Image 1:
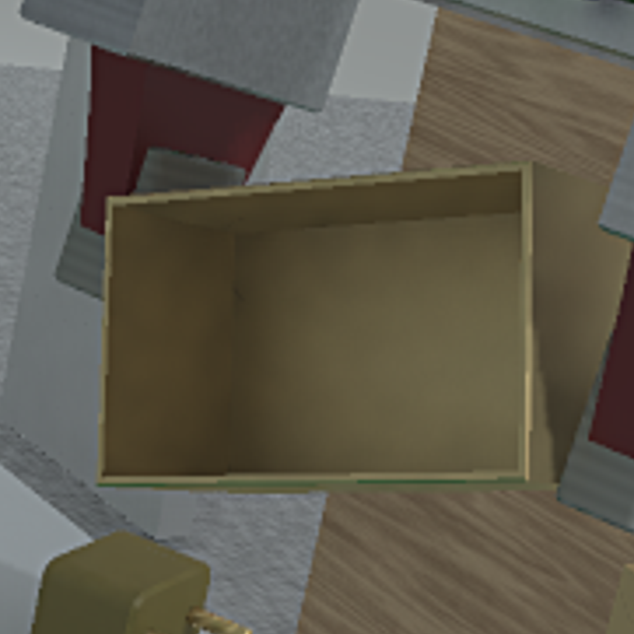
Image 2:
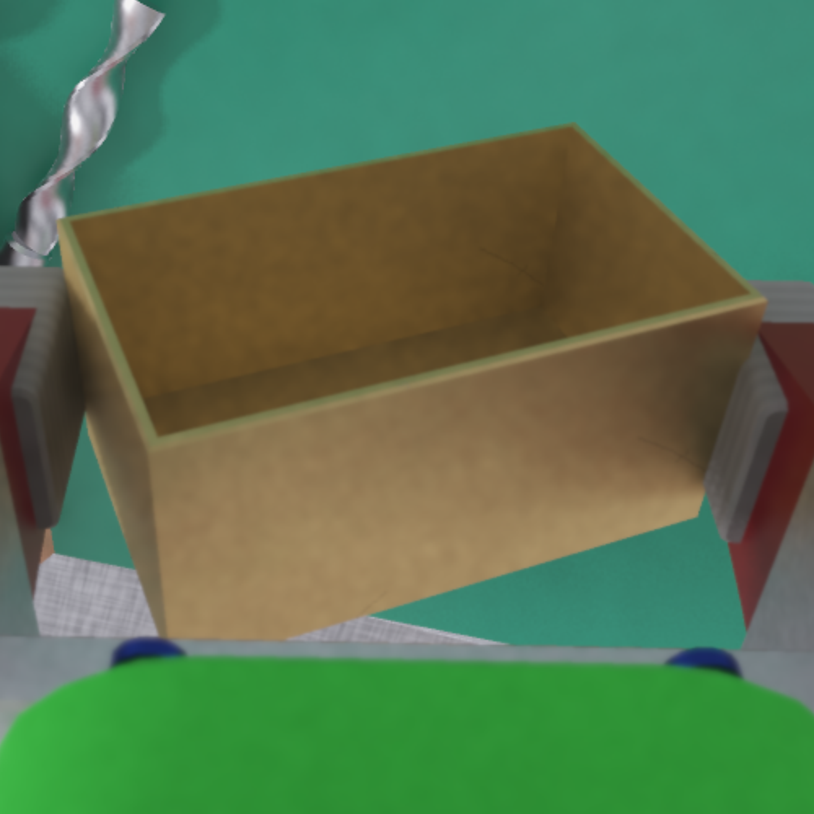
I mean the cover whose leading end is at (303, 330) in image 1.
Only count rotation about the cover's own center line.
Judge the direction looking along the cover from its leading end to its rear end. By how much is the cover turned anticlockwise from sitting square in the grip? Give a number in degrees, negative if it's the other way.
21.5
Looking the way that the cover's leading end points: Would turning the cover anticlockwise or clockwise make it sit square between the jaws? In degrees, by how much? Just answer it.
anticlockwise, 21.5°
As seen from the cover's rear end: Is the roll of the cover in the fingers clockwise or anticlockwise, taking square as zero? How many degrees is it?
clockwise, 21.5°
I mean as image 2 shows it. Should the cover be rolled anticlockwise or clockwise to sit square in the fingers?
clockwise
